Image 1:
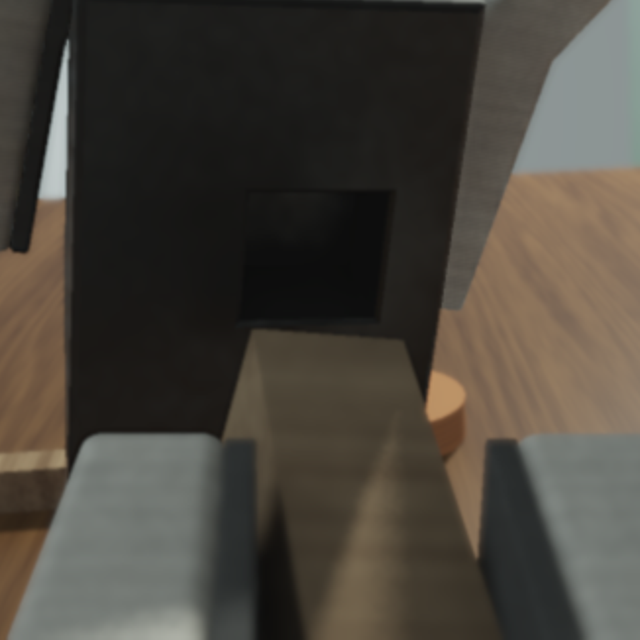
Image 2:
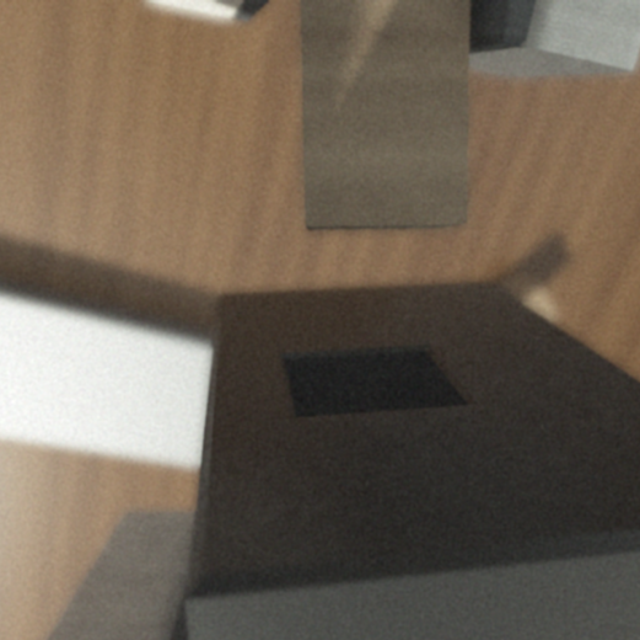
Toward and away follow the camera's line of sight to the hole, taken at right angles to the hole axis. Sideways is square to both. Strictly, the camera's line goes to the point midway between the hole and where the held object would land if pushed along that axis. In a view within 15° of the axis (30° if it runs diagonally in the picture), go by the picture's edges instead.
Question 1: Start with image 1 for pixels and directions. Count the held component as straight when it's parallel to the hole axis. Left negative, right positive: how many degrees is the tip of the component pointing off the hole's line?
6°
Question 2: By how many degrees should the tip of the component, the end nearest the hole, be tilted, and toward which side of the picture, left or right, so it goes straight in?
6° to the left
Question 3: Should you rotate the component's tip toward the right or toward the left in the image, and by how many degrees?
Toward the left, 6°
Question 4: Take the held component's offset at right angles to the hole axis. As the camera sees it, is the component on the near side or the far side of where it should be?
the far side
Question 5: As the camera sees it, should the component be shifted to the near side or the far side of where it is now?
the near side
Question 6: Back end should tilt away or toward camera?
toward
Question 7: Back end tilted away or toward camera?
away
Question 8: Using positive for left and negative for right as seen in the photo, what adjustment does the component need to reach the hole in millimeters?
-3.7 mm
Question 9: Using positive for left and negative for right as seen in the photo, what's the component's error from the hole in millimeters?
+3.7 mm
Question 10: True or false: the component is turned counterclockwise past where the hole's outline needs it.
False
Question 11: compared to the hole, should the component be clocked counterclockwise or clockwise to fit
counterclockwise
